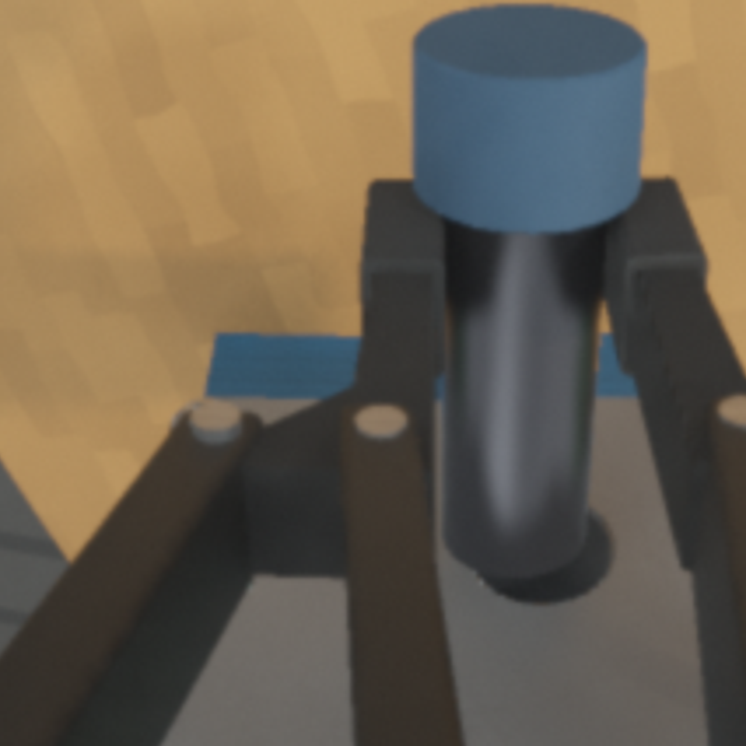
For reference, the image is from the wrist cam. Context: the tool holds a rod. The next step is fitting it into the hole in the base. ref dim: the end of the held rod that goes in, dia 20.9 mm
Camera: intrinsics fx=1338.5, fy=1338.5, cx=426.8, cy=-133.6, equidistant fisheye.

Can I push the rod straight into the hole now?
No. Tilt the rod's rear end 9° toward the camera, pivoting on its tip. Move the rod 4.1 mm right and 2.0 mm away from the camera. Then guide it straight in.
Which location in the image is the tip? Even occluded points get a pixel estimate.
[513, 531]
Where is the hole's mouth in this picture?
[540, 546]
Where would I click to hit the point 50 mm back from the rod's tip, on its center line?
[524, 233]
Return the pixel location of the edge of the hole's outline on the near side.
[536, 601]
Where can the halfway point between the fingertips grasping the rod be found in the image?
[522, 234]
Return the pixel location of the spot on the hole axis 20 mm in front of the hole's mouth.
[547, 456]
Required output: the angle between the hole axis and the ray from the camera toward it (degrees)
40°
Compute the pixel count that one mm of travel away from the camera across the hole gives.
5.0
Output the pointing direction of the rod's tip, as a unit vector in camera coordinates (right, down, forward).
[0.00, 0.98, 0.21]
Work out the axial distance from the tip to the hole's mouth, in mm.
5.6 mm
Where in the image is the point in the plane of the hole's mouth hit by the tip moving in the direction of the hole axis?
[511, 555]
